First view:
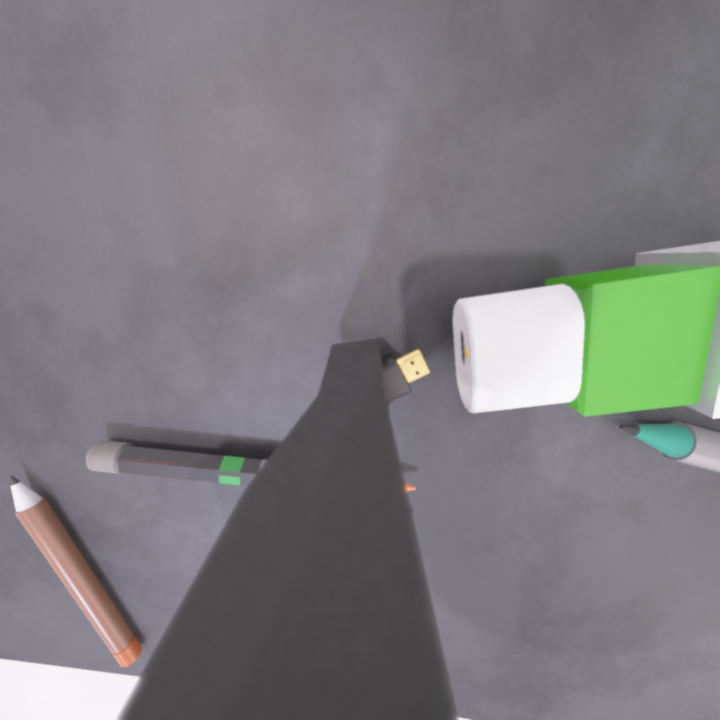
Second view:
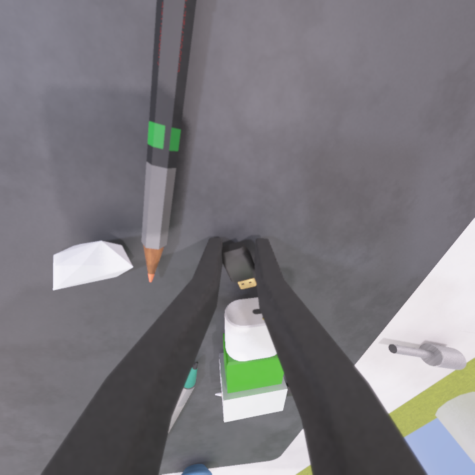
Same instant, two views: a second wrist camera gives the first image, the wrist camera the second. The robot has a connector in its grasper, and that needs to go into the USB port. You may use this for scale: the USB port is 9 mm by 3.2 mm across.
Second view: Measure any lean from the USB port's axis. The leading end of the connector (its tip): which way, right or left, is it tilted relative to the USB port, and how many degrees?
Right, 18°
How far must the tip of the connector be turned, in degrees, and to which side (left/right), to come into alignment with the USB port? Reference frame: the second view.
18 degrees, left
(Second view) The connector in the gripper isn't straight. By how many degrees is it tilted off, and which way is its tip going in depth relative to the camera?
7°, tip away from the camera
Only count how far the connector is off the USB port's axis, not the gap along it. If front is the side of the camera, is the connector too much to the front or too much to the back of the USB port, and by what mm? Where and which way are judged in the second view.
Too much to the back, 6.8 mm.
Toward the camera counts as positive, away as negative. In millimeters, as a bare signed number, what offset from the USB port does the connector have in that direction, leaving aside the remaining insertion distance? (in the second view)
-6.8
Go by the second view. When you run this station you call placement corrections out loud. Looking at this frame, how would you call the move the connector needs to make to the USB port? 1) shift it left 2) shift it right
2
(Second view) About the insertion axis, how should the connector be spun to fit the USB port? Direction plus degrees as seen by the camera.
CCW 10°
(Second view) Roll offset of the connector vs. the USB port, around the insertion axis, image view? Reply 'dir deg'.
cw 10
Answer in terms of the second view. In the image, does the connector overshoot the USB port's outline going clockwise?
Yes.
